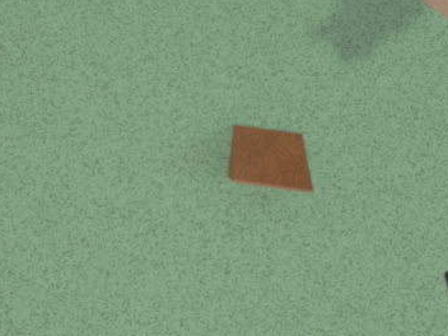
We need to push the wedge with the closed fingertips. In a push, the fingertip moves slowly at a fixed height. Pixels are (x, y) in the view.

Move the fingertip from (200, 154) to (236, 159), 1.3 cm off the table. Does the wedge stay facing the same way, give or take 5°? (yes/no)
yes
